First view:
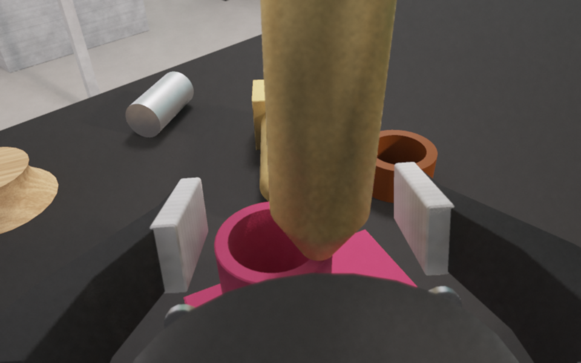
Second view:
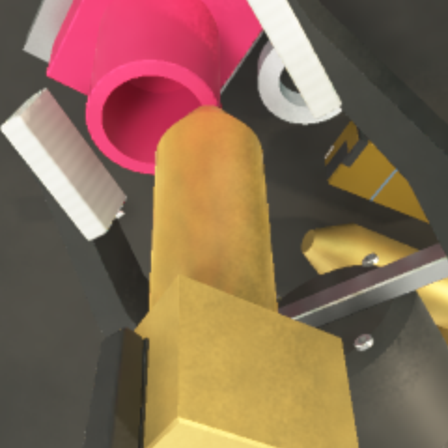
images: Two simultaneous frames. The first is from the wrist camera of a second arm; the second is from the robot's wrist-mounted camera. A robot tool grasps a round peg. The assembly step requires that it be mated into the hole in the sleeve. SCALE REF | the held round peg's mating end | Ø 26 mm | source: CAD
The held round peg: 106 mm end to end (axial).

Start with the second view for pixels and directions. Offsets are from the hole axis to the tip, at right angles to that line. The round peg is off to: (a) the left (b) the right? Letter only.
b

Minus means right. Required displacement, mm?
14 mm

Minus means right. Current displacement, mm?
-14 mm

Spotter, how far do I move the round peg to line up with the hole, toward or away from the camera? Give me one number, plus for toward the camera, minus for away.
-2 mm

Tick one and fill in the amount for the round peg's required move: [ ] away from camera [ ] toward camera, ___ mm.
Away from camera, 2 mm

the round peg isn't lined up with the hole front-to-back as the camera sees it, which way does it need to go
back, away from the camera
